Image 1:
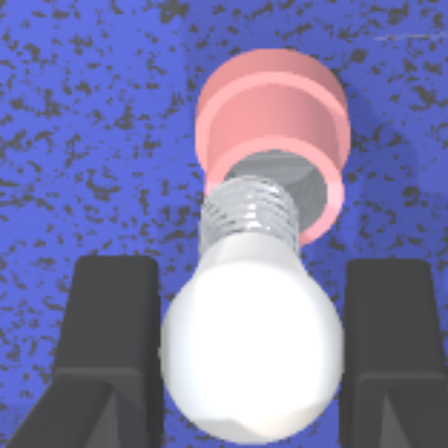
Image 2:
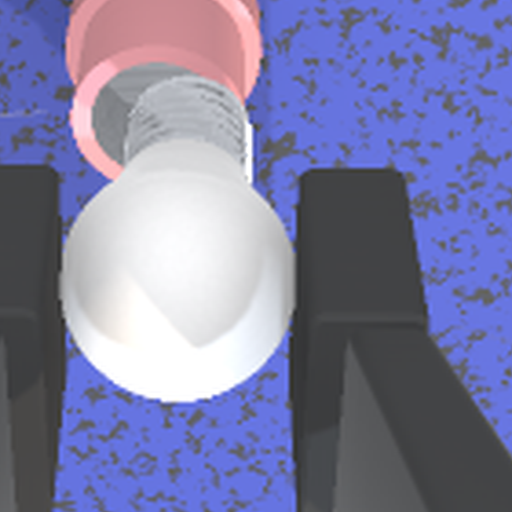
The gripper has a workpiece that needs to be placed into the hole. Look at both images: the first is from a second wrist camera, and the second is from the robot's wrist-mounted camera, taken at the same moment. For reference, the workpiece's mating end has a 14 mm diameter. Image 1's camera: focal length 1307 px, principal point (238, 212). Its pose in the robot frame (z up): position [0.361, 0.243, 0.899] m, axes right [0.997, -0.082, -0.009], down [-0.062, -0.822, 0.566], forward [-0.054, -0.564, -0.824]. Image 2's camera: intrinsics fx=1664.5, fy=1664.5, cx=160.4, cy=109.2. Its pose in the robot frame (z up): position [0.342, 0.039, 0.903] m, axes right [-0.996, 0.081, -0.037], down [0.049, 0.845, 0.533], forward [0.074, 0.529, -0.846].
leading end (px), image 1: (248, 213)
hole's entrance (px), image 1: (274, 195)
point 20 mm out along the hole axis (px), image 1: (276, 280)
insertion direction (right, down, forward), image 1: [0.01, -0.57, 0.82]
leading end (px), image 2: (189, 126)
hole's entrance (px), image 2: (158, 120)
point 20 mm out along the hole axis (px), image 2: (150, 224)
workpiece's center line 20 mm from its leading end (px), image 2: (181, 228)
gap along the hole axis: 3 mm
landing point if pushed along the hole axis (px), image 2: (190, 112)
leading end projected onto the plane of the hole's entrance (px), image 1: (248, 202)
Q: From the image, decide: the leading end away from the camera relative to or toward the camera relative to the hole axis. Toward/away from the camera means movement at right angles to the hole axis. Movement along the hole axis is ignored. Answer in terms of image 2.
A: toward
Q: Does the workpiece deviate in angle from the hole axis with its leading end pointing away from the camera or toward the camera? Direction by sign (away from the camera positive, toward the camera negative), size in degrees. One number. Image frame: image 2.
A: 1.4
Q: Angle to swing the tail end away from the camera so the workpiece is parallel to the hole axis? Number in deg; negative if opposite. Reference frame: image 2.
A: 1.4
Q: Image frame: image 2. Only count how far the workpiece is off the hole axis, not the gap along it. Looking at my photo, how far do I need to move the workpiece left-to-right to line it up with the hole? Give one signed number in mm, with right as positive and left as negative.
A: -4 mm
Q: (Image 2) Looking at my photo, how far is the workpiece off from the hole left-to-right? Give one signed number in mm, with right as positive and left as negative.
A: +4 mm
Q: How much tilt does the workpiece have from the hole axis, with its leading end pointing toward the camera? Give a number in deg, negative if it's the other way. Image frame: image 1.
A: 1.4
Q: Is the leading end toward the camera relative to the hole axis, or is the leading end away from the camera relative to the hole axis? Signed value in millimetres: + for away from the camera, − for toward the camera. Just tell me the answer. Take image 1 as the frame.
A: 1
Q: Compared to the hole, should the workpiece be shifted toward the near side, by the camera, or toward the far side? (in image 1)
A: Toward the near side, 1 mm.
